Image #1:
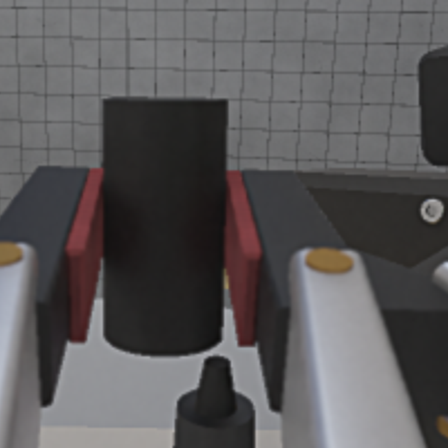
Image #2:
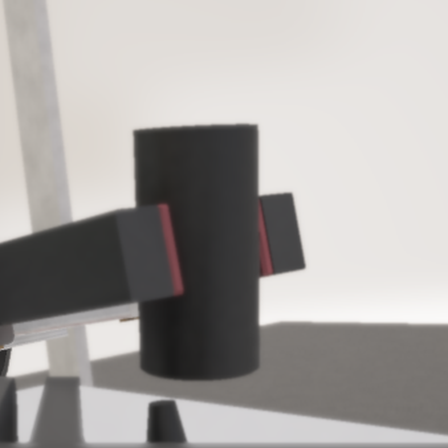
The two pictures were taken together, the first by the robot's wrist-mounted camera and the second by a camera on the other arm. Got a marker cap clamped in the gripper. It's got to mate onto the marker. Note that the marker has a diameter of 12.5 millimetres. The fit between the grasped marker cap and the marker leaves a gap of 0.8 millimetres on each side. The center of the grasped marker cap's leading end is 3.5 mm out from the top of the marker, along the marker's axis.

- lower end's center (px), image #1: [163, 336]
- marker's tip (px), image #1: [217, 361]
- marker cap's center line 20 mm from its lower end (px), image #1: [164, 196]
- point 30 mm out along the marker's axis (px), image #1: [224, 154]
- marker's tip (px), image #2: [161, 402]
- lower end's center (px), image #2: [199, 367]
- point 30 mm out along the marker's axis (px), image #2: [136, 182]
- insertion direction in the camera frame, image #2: [0.12, 0.99, 0.09]
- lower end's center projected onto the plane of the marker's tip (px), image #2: [202, 391]
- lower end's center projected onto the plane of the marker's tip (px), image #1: [162, 358]
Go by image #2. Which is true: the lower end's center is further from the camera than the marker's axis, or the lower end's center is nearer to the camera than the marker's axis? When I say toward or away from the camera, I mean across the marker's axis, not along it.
further
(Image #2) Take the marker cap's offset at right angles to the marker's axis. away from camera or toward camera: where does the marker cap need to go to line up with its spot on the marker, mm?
toward camera, 5 mm
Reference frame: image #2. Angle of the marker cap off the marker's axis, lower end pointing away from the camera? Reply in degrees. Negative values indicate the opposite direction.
4
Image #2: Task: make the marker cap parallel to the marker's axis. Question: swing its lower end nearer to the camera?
yes
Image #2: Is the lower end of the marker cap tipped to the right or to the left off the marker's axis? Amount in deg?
5° left
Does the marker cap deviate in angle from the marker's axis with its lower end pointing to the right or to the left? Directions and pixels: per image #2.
left
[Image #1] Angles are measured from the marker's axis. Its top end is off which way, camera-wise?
Away from the camera.
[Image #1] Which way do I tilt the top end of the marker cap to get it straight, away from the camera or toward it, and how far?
Toward the camera, 7 degrees
